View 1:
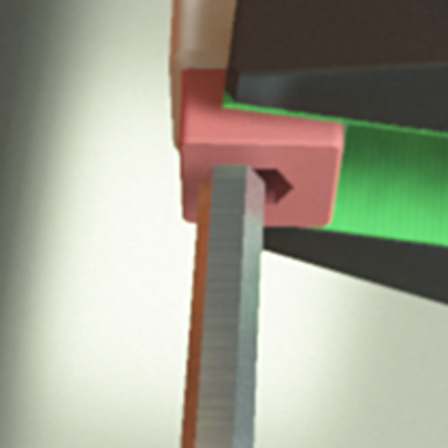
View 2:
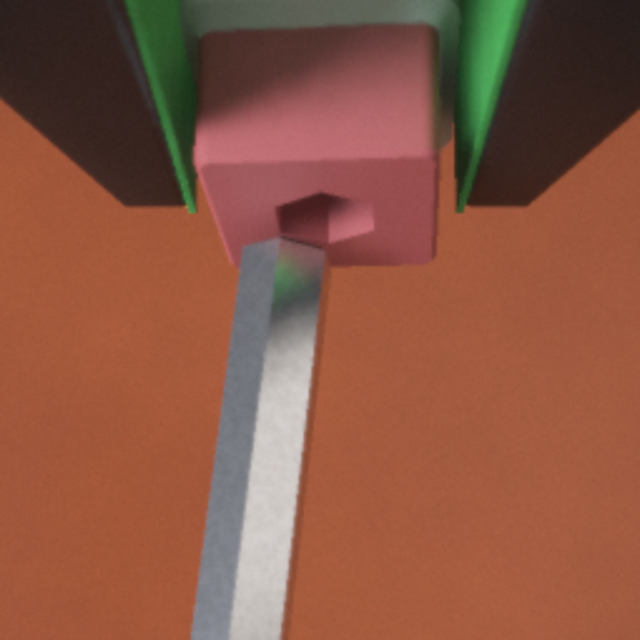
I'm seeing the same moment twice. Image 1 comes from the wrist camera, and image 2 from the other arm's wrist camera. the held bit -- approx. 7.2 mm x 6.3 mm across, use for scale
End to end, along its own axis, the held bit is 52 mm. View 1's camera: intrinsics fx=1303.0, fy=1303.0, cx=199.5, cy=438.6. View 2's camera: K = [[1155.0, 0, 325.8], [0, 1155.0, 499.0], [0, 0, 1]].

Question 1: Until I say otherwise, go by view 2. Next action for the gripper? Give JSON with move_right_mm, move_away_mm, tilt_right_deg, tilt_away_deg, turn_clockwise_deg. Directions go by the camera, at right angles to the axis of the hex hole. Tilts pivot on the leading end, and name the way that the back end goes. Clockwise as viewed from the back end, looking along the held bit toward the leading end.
{"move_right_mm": 2.7, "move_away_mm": -3.2, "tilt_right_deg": 6, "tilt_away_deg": -2, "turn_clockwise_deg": 3}
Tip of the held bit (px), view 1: (231, 180)
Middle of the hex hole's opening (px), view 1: (258, 187)
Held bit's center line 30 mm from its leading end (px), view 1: (218, 415)
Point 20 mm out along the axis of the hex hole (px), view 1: (255, 345)
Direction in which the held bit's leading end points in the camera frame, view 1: [0.05, -0.87, 0.49]
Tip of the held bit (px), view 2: (288, 253)
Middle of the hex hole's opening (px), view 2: (325, 218)
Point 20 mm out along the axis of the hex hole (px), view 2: (323, 483)
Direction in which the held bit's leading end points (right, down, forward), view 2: [0.11, -0.97, 0.20]
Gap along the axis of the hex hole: 1 mm
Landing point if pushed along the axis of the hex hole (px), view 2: (288, 237)
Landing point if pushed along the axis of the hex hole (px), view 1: (232, 170)
